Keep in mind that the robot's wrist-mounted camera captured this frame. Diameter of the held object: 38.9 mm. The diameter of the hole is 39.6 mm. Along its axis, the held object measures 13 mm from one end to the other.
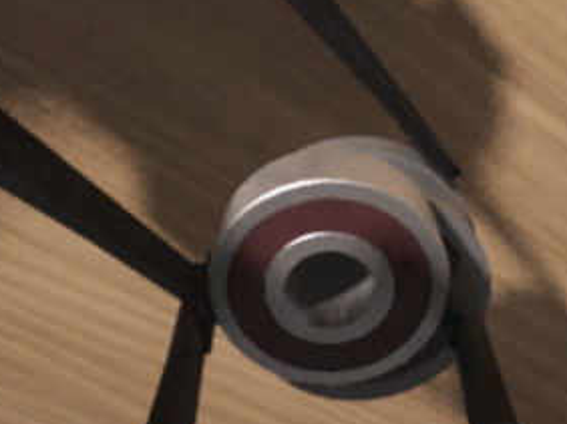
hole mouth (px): [370, 305]
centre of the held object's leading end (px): [329, 251]
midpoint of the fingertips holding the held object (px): [329, 268]
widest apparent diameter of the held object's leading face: 219 px
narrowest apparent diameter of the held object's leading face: 191 px
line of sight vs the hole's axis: 36°
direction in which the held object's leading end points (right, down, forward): [-0.03, -0.47, 0.88]
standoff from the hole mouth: 3.9 mm
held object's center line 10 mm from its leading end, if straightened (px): [336, 281]
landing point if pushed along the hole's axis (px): [326, 240]
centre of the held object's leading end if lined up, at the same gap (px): [373, 317]
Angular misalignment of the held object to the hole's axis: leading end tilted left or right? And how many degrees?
6° right
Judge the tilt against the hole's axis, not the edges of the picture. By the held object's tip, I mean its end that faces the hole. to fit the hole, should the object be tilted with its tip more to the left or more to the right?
left
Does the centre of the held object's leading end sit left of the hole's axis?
yes
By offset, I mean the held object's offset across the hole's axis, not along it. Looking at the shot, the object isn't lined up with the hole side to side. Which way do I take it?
Right
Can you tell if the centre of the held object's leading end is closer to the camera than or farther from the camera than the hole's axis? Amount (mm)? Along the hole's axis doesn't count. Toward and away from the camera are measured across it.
16.5 mm closer
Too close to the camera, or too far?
Too close.
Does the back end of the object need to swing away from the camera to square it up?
Yes
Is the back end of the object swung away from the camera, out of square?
No
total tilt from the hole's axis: 6°
